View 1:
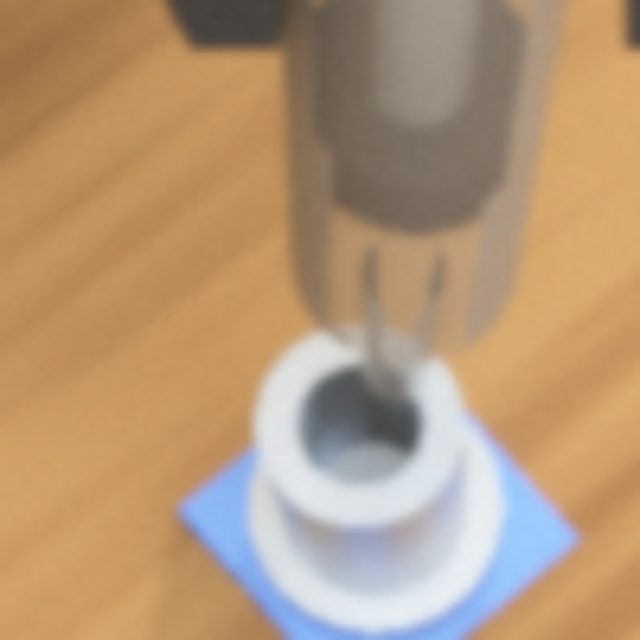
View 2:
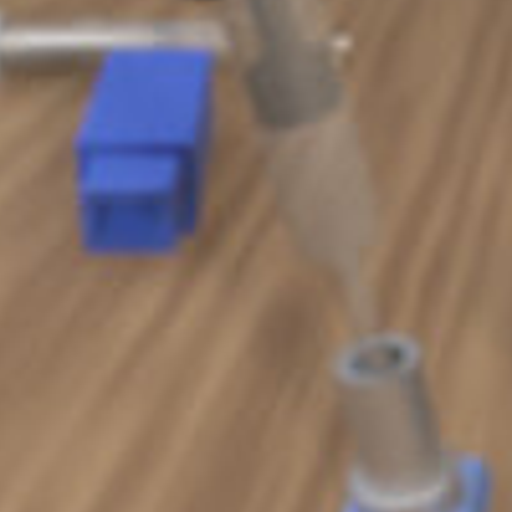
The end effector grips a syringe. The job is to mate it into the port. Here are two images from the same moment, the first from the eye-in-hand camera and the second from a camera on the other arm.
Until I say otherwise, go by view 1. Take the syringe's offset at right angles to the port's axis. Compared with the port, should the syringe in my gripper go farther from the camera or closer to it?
It should go closer to the camera.
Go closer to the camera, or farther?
Closer.
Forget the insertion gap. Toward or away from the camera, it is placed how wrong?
Too far away from the camera
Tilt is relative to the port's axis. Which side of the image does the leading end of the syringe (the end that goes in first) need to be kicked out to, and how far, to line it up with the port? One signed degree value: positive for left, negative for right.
-3°
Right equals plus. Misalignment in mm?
2.5 mm
